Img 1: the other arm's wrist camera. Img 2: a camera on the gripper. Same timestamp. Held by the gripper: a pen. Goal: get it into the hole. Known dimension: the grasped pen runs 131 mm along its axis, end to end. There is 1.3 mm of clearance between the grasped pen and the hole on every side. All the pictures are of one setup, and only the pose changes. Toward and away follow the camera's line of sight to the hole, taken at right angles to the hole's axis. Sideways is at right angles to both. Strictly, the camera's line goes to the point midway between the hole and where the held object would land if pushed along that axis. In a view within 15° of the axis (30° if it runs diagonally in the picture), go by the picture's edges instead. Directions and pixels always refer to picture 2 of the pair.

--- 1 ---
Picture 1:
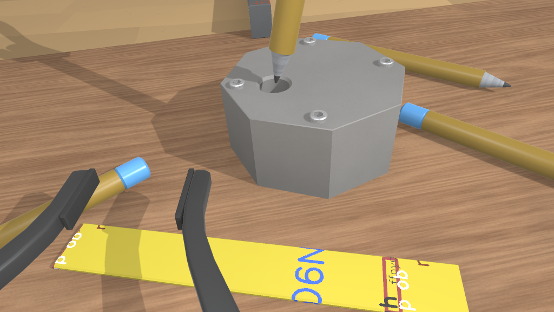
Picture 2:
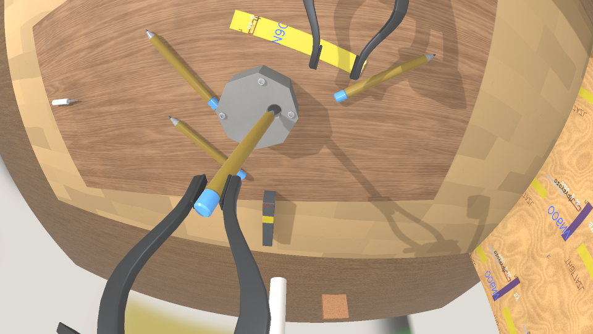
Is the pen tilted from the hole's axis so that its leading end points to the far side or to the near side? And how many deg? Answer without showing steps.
4° to the near side
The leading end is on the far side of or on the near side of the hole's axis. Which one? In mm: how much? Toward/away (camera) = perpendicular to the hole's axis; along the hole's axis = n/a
1.6 mm to the near side
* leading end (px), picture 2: (273,110)
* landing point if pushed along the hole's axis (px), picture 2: (274,109)

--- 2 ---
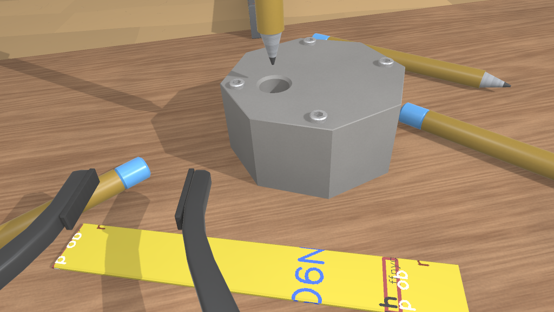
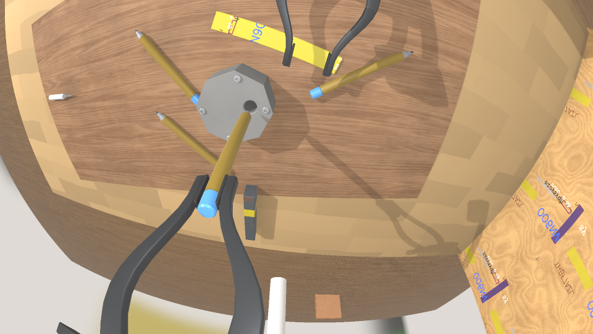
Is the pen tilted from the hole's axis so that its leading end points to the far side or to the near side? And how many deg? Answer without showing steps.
0°
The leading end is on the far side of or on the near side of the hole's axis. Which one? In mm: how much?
0.1 mm to the near side
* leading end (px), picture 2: (248,110)
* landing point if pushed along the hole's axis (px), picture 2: (250,107)

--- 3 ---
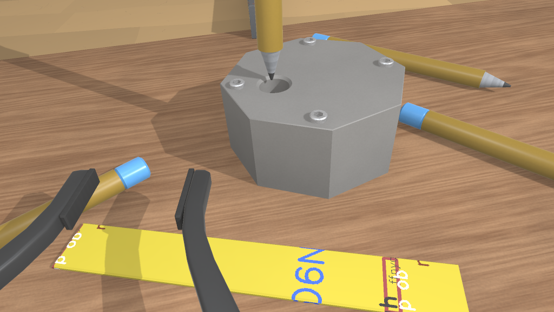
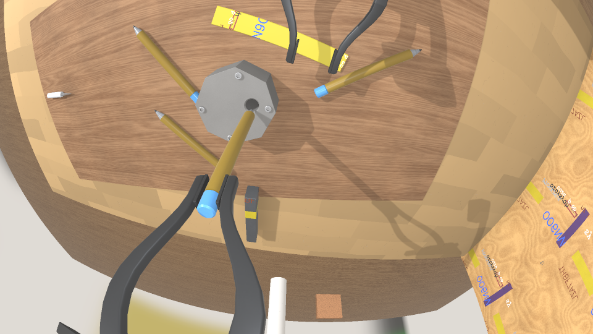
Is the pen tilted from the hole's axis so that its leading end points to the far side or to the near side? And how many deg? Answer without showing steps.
1° to the near side
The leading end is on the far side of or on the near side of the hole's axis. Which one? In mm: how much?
3.2 mm to the far side
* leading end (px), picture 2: (252,109)
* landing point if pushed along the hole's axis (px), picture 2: (252,109)

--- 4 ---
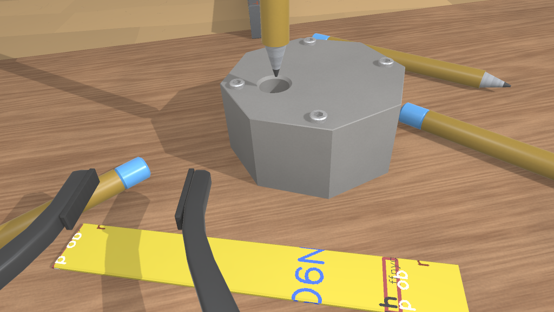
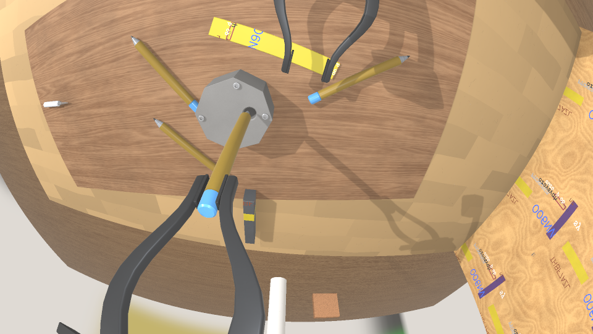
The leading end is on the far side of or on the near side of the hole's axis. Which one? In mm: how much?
5.5 mm to the near side
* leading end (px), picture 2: (248,111)
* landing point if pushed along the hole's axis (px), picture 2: (249,108)
